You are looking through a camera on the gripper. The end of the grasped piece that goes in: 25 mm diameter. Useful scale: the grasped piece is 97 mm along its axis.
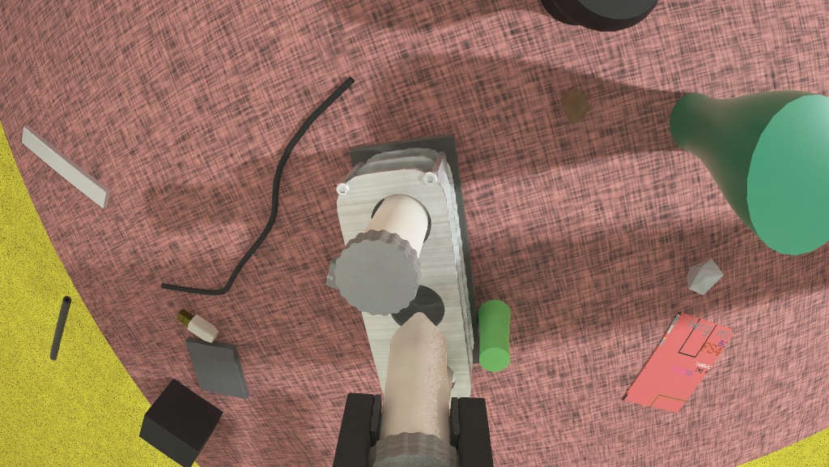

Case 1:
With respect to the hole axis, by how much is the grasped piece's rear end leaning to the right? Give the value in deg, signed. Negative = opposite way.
6

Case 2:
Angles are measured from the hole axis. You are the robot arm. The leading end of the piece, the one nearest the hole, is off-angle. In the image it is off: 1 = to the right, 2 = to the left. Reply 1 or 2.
2

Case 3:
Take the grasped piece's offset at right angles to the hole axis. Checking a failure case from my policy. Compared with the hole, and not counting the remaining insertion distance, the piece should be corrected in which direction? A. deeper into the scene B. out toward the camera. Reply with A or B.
A

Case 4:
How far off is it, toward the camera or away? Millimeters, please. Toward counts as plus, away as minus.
+1.3 mm

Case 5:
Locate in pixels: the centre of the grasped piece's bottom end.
(419, 317)

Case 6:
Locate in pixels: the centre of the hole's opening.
(416, 308)

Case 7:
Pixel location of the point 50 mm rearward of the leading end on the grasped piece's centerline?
(416, 386)

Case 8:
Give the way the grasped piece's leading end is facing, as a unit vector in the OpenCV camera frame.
[0.03, -0.40, 0.92]

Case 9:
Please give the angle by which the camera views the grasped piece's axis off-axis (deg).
34°

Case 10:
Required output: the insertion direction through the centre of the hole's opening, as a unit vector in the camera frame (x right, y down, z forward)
[0.14, -0.40, 0.91]

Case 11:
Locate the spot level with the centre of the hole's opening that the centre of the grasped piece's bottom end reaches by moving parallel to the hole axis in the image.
(421, 307)

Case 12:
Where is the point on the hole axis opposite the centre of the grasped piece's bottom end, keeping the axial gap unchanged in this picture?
(414, 318)

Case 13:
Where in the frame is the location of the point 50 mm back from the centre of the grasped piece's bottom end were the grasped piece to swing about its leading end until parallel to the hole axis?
(402, 385)

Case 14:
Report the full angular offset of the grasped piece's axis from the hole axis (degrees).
6°
